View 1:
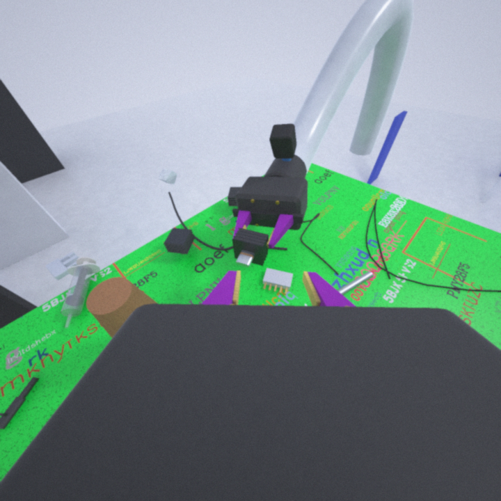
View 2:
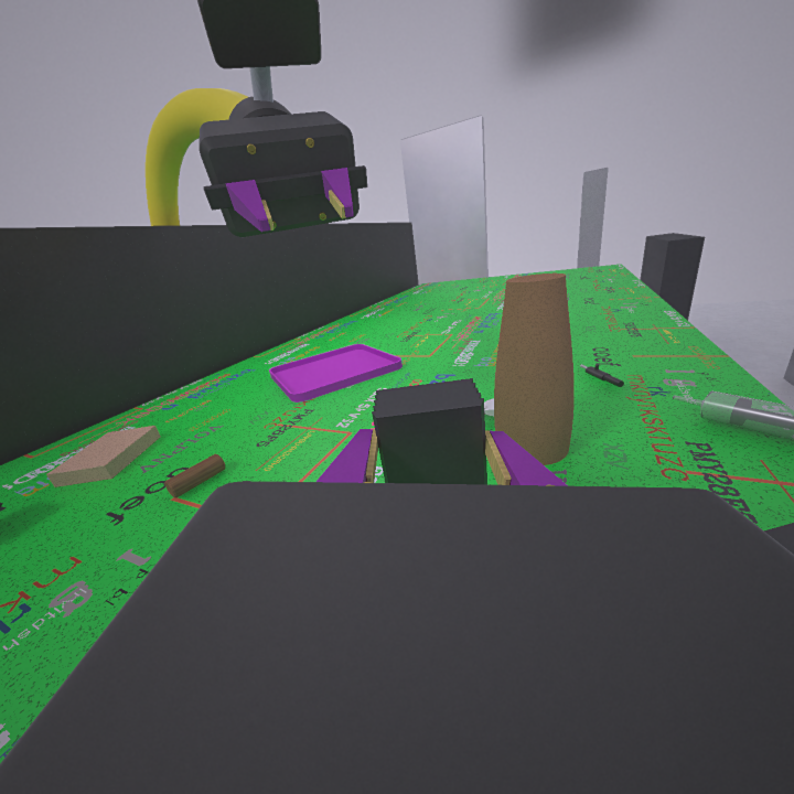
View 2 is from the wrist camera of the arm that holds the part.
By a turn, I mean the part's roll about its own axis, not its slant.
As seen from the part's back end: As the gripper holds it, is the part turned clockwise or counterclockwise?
counterclockwise
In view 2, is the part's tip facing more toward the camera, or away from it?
away
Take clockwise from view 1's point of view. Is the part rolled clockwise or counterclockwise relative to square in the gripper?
clockwise
